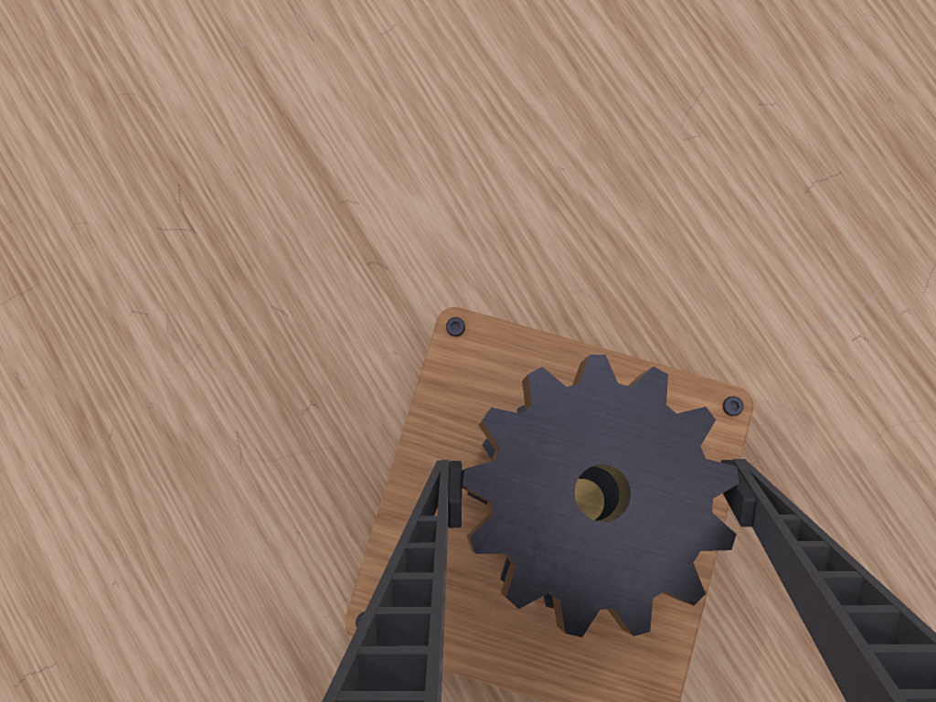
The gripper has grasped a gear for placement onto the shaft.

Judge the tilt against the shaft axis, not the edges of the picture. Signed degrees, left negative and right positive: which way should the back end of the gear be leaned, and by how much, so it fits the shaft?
-6°
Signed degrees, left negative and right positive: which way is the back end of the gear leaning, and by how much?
+6°
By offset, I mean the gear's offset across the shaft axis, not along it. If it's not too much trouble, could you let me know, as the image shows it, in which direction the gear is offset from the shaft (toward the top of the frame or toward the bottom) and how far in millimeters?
Toward the top of the frame, 1.8 mm
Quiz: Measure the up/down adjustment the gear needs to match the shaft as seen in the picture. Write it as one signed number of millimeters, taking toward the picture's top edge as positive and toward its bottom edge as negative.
-1.8 mm
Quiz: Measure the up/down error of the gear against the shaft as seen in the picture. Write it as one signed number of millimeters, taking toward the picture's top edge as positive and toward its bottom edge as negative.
+1.8 mm
